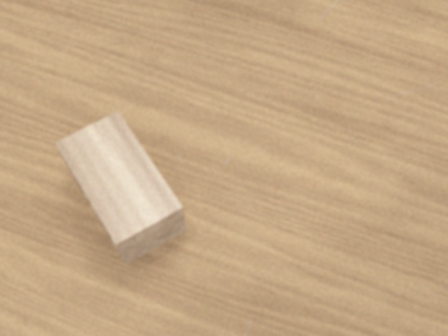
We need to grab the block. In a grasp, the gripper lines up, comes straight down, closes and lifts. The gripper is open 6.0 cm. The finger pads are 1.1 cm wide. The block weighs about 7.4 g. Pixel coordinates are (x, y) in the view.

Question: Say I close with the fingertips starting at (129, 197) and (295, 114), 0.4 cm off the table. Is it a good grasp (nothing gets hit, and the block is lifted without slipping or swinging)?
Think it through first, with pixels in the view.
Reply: Way in: a finger hits the block at (128, 190).
Answer: No.
